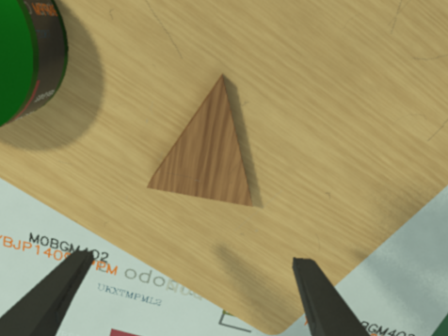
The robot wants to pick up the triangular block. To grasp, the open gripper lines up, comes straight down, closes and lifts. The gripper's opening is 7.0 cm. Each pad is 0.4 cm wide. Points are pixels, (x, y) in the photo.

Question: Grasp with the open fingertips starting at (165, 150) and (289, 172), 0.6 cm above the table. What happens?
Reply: It's held firmly, and lifts cleanly.
